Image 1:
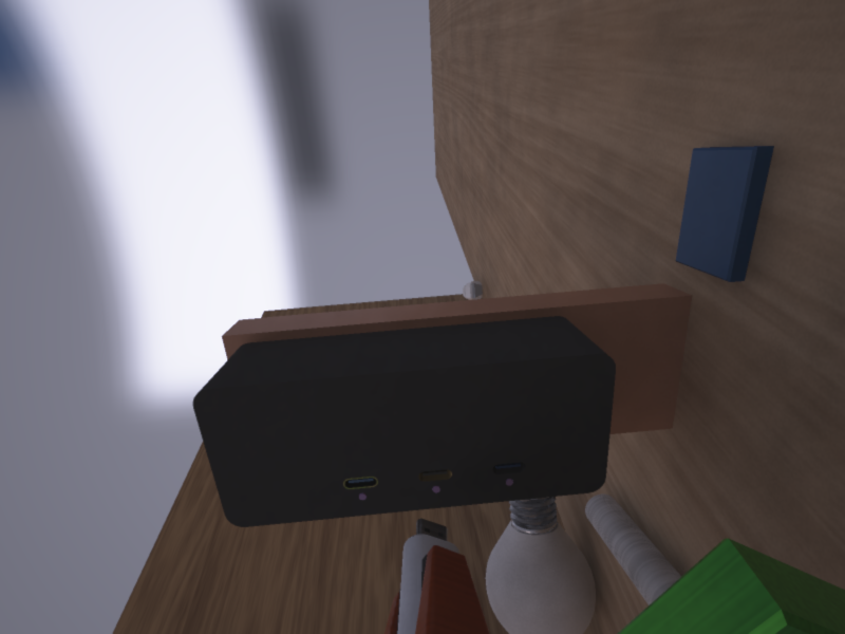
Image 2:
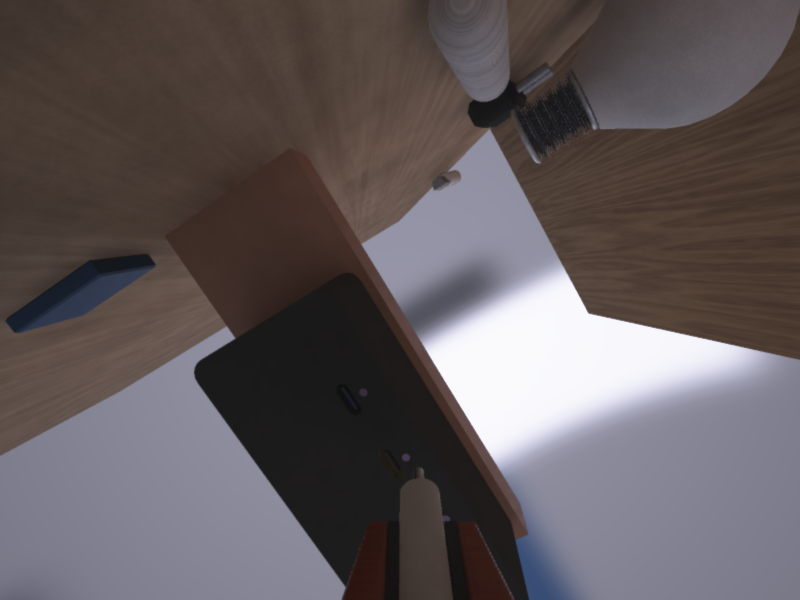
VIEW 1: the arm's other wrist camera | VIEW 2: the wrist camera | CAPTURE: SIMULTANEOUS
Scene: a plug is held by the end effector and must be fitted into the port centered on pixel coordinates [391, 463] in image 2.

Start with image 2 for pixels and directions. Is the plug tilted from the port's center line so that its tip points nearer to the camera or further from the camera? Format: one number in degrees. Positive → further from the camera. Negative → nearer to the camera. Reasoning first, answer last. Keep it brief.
If it were straight, the plug would be seen about 37° from end-on
It's seen about 38° from end-on
Its rear end leans 38 - 37 = 1° further from the camera, so its tip points nearer to the camera
Answer: -1

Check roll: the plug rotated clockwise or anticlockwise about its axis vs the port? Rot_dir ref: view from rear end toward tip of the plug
Clockwise

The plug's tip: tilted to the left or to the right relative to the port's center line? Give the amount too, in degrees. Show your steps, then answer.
Tip at [418, 482]
20 mm back along its center line: [423, 556]
If it were straight, that would be at [413, 553]
The difference has a component of 10.5 px to the right
At about 5.55 px/mm, that's 10.5 / 5.55 = 1.9 mm
Its rear end leans asin(1.9 / 20) = 5° that way, so its tip points to the left
Answer: 5° left

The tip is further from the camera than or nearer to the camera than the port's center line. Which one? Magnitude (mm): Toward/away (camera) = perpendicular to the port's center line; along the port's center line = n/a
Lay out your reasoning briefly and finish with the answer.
Image 2: tip at [418, 482], port at [391, 463]
Image 1: tip at [431, 524], port at [435, 475]
Let g be the gap along the axis, d the offset away from image 2's camera, and s the offset to the right in image 2
s ≈ 7.2 mm
In image 2 it looks 2.6 mm out along the axis: 0.57 g + 0.82 d - 0.05 s = 2.6
In image 1 it looks 11.6 mm out along the axis: 0.64 g - 0.5 d + 0.59 s = 11.6
Solving: g = 9.3 mm, d = -2.8 mm
Answer: 2.8 mm nearer
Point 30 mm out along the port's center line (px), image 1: [447, 574]
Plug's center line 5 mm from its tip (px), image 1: [431, 541]
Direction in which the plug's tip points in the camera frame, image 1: [0.01, -0.40, 0.92]
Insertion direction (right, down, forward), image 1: [-0.06, -0.34, 0.94]
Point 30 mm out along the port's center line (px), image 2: [371, 563]
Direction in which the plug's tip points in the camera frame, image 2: [0.00, -0.26, 0.97]
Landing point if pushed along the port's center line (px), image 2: [420, 458]
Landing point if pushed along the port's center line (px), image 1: [429, 498]
